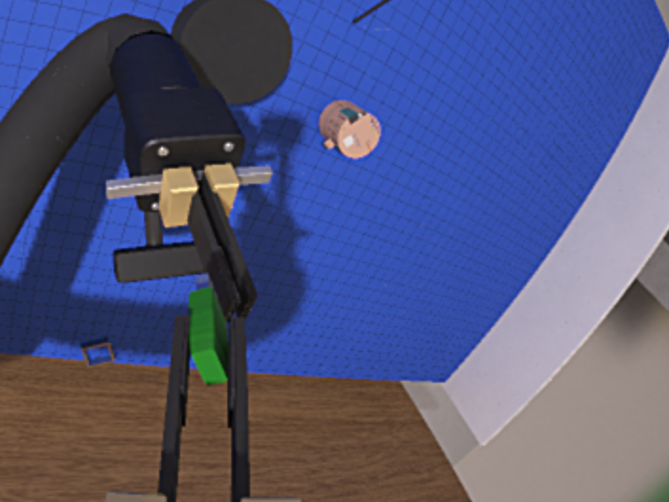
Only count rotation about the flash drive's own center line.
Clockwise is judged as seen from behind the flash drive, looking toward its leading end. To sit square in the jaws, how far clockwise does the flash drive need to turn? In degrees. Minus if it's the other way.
19
